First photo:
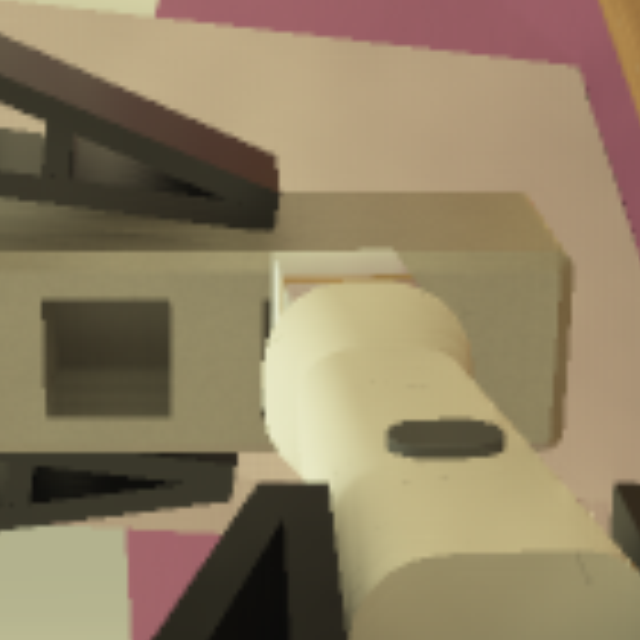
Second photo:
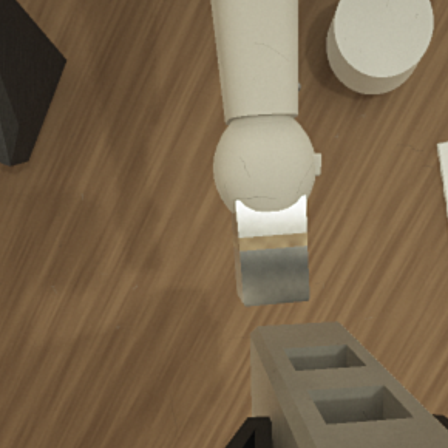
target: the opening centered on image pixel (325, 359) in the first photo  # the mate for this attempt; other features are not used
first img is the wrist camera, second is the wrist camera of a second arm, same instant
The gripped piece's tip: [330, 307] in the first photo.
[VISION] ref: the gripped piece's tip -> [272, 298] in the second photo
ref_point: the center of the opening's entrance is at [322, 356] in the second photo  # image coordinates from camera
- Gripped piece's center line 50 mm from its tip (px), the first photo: [432, 522]
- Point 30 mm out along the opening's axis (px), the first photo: [348, 482]
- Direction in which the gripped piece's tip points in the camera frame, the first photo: [-0.07, -0.28, 0.96]
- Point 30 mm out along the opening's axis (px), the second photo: [325, 191]
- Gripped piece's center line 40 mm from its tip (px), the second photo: [256, 53]
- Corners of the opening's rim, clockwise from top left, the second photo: [282, 348], [346, 344], [366, 366], [295, 370]
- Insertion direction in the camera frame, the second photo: [0.02, 0.94, 0.33]
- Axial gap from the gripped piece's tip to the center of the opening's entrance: 12 mm
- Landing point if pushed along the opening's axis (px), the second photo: [272, 360]
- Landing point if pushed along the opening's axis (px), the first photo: [322, 269]
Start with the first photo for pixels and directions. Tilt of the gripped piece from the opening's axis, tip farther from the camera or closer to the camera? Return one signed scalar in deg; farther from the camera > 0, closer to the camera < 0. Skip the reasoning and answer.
1.4
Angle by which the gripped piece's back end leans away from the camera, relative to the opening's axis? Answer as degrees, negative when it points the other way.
-1.4
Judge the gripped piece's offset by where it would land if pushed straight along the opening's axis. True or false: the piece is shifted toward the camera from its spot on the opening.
True
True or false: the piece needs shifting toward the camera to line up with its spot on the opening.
False
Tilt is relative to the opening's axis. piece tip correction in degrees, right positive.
4.2
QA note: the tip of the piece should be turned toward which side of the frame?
Right
